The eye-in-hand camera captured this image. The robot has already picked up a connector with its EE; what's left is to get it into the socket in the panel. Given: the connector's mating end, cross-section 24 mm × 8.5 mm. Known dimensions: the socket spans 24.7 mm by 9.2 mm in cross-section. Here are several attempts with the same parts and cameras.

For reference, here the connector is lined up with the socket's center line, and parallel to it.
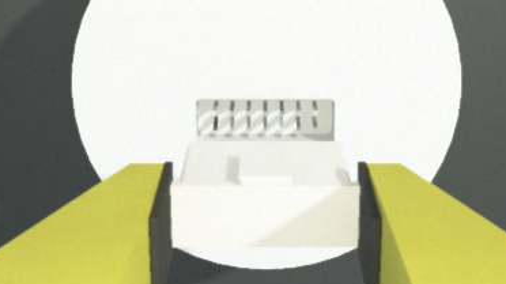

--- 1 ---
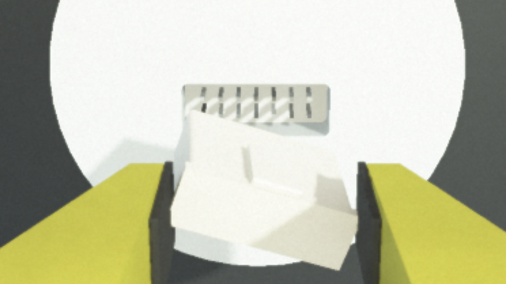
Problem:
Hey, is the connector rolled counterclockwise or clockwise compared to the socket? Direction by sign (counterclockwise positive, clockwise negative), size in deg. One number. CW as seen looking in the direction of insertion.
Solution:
-19
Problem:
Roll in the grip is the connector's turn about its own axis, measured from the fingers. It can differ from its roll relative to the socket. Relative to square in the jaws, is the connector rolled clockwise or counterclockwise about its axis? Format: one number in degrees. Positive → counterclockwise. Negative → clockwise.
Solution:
-20
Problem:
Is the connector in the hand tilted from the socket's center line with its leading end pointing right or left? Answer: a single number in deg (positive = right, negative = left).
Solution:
-4
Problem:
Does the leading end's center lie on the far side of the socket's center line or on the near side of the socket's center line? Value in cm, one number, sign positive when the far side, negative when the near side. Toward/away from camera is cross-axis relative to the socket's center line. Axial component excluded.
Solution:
+0.3

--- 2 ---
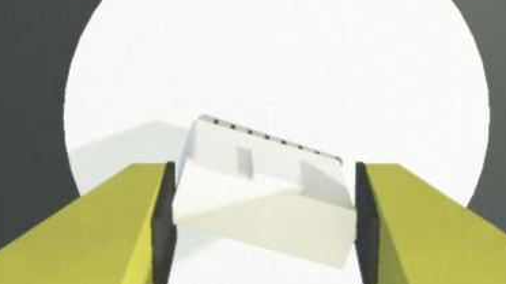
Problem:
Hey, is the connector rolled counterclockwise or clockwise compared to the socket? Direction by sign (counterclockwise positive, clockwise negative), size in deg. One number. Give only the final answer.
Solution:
0
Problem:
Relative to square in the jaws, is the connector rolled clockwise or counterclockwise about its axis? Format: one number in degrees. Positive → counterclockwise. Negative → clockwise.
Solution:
-18
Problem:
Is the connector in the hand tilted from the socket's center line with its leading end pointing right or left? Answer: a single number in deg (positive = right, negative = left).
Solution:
-3
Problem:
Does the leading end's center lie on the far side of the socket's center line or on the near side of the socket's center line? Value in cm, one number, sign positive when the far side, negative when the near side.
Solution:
-0.2

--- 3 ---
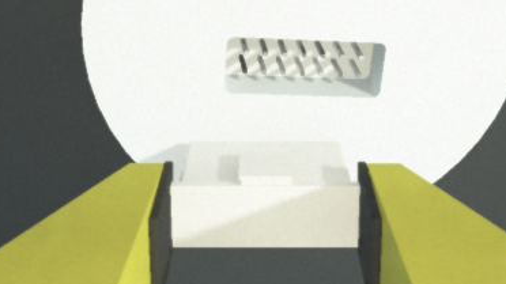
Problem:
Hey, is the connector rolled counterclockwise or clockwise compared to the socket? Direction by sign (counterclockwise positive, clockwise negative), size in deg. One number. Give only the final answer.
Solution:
+4
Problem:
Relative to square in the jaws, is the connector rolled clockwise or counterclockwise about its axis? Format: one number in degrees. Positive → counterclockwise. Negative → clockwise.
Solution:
0
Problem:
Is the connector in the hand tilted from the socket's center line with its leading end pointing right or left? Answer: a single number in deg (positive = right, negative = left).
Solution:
+4
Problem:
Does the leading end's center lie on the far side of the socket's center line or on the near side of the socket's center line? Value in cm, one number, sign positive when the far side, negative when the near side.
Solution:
+1.2

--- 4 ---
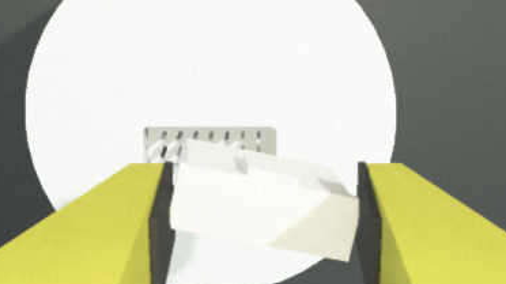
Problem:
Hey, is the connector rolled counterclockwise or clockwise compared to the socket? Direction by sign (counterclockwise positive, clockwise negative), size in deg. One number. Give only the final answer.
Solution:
-13
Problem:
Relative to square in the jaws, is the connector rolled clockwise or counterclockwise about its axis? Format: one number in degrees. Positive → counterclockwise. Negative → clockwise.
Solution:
-13
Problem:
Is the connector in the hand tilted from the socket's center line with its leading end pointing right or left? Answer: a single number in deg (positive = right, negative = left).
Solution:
-5
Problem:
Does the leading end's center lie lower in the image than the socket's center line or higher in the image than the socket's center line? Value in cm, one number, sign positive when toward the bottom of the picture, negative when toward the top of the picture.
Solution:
-0.3

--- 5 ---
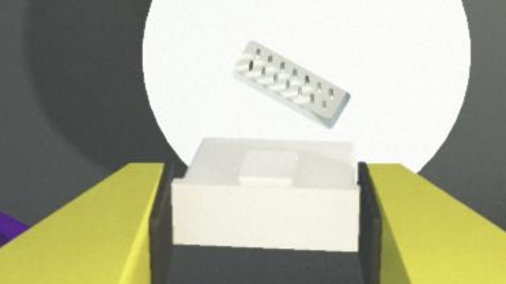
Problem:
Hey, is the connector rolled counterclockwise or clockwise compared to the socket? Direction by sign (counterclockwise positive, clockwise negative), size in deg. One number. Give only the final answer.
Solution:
+29
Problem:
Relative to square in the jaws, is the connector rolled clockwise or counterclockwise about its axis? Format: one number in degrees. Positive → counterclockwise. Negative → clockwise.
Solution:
0
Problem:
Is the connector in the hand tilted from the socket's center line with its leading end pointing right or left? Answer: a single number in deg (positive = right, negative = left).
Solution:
+5
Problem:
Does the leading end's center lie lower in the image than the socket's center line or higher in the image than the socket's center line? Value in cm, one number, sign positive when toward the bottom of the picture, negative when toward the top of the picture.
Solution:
-0.2

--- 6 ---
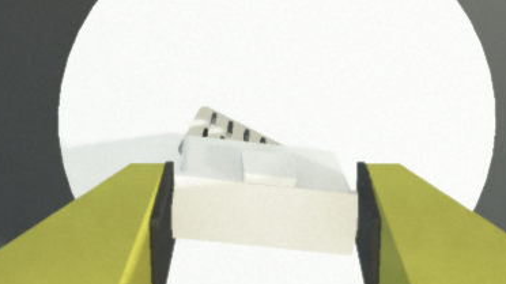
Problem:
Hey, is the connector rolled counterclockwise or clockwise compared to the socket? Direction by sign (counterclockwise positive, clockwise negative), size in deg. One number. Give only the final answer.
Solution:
+21
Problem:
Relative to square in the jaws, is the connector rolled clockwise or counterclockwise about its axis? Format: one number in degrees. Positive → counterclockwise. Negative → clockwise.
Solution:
-8
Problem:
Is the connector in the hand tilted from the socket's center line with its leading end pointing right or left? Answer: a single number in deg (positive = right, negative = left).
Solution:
-3
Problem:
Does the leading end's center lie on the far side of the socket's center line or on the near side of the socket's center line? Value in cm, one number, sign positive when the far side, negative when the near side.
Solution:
0.0

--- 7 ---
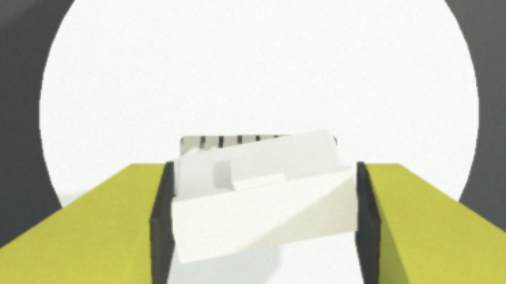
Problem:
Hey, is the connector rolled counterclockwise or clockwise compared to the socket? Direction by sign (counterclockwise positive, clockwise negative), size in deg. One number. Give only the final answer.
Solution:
+10
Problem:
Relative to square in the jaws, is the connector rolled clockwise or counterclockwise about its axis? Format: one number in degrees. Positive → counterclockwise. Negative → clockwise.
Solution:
+10
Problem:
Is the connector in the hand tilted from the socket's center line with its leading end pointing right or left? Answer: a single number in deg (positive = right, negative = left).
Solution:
-2
